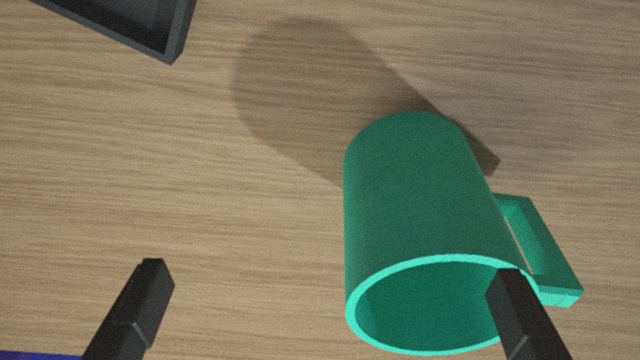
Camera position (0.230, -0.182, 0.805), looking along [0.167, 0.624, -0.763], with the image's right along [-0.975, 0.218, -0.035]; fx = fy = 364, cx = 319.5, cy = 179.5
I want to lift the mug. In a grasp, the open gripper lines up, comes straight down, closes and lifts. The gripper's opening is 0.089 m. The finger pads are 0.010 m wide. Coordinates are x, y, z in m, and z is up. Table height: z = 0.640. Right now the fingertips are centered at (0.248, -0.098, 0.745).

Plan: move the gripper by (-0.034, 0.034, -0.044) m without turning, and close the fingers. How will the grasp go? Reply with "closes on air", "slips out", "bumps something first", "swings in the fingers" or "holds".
holds

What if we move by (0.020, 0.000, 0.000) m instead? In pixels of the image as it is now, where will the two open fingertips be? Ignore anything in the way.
(109, 278) and (417, 287)

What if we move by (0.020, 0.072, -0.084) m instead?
(247, 228) and (398, 232)

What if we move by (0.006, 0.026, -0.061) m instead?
(231, 195) and (427, 200)

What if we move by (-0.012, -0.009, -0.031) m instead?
(222, 172) and (499, 178)

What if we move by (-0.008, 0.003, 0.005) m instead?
(194, 292) and (525, 302)

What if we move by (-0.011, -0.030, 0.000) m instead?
(150, 186) and (552, 195)
